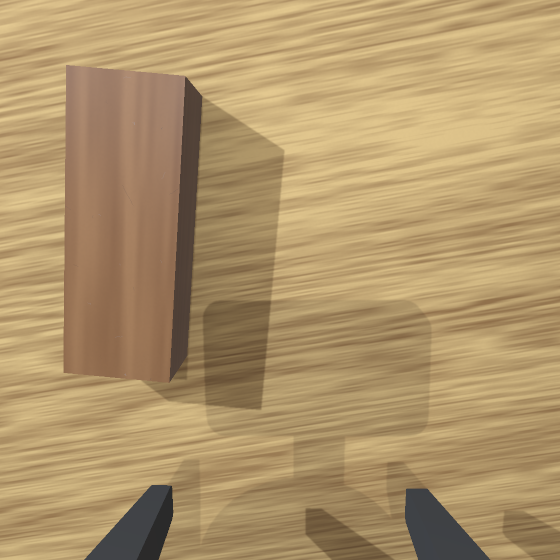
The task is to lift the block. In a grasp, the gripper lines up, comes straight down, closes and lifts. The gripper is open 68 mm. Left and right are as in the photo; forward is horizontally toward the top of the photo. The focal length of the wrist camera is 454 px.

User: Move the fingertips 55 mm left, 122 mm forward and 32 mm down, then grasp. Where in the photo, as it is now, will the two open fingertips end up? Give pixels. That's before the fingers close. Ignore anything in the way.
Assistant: (12, 87) and (224, 86)

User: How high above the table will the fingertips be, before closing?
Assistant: 8 mm

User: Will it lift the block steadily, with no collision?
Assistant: Yes.

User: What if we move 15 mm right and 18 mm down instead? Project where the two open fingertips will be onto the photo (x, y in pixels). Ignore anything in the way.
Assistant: (232, 465) and (438, 467)

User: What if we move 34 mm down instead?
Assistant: (196, 439) and (382, 441)

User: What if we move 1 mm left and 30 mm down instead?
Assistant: (190, 444) and (379, 446)

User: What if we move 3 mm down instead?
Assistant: (175, 493) and (403, 496)
